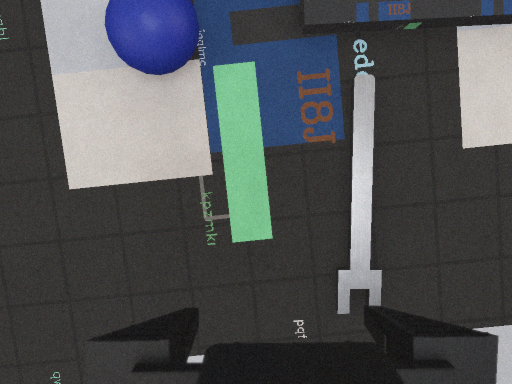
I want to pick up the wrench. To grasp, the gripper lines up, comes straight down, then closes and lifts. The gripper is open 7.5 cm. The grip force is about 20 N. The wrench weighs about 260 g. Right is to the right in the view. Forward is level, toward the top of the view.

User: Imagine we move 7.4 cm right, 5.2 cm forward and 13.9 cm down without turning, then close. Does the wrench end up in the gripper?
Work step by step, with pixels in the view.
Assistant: Open fingertips: (315, 181) and (407, 180)
Their height above the table: 0.4 cm
Way in: clear.
The fingers overlap it by 0.6 cm from their tips.
Width at the pads: 1.5 cm
Once gripped, the pads press on it head-on.
Weight: about 260 g
Center of mass: (359, 208), 2.2 cm horizontally from the middle of where it's gripped
The pads can hold that.
Answer: Yes.
